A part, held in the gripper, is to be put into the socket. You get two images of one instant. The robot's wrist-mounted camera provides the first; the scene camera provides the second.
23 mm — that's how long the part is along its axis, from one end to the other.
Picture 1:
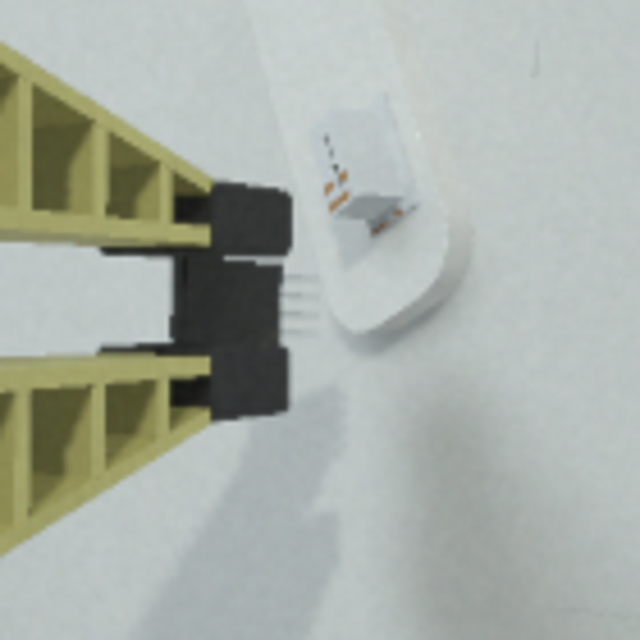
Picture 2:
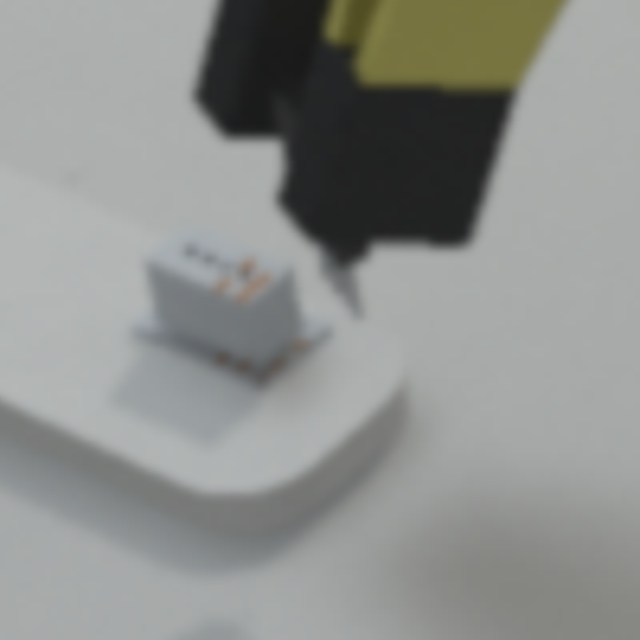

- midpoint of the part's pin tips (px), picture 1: (317, 306)
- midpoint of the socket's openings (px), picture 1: (332, 161)
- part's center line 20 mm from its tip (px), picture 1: (197, 300)
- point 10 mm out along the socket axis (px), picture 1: (276, 157)
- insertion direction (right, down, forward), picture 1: [0.86, 0.02, 0.51]
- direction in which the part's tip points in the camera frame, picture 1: [0.85, 0.06, 0.52]
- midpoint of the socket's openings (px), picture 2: (217, 262)
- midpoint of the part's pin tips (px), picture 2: (342, 298)
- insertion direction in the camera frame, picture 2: [0.09, 0.77, 0.63]
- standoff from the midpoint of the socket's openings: 0.0068 m
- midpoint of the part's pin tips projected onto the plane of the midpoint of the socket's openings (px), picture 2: (351, 350)
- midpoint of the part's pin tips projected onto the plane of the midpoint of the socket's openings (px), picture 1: (355, 306)
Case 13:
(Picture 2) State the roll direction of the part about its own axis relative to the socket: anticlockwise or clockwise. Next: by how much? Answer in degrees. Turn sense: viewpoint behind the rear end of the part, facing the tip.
clockwise, 25 degrees
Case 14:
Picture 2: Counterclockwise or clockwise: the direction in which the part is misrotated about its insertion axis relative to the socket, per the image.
clockwise
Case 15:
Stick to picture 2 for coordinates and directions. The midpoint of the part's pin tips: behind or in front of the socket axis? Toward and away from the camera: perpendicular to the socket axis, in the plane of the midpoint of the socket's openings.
in front
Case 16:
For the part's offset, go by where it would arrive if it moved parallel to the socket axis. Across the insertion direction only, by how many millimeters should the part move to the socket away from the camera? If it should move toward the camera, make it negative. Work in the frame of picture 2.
+18.5 mm
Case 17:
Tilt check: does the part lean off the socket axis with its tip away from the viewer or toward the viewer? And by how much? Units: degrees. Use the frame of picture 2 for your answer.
toward, 2 degrees
